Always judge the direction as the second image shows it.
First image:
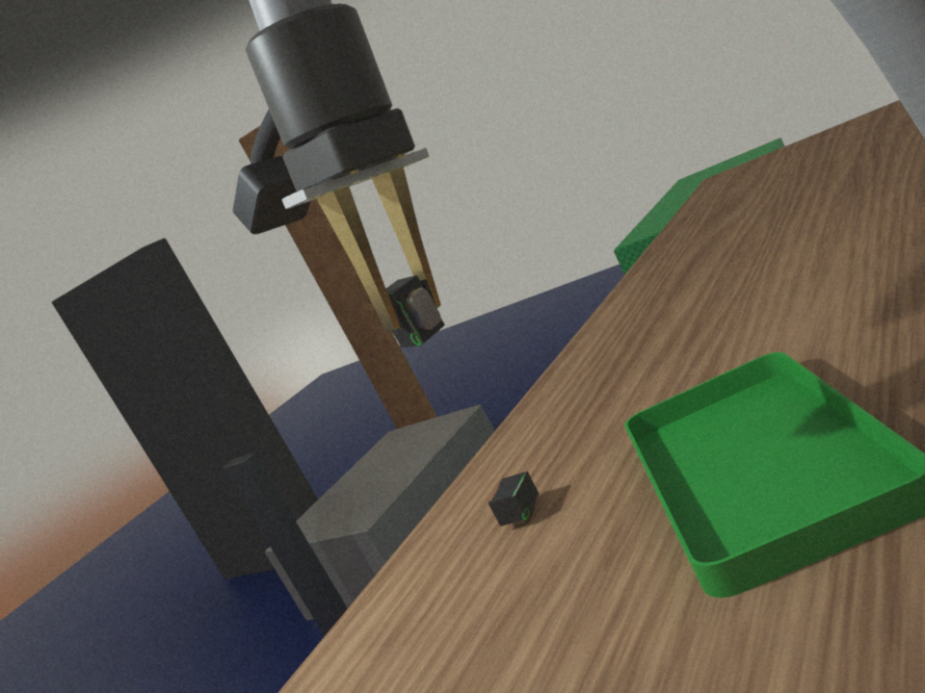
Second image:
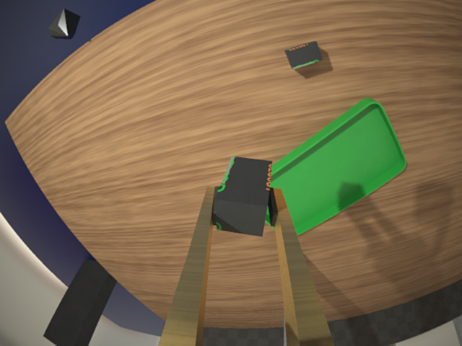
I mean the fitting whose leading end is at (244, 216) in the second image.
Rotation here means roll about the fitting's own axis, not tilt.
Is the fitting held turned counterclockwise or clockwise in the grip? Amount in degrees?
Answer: clockwise, 10 degrees
